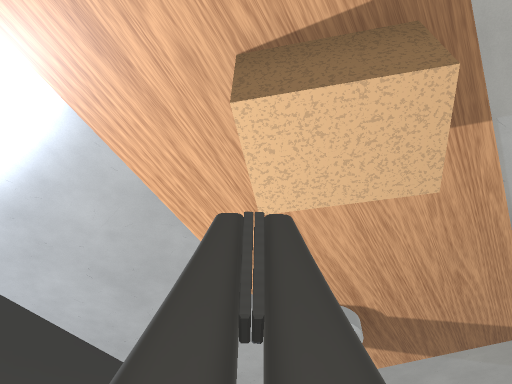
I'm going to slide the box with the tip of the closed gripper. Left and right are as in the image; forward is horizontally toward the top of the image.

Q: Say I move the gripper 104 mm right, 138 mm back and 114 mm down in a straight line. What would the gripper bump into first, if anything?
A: Nothing
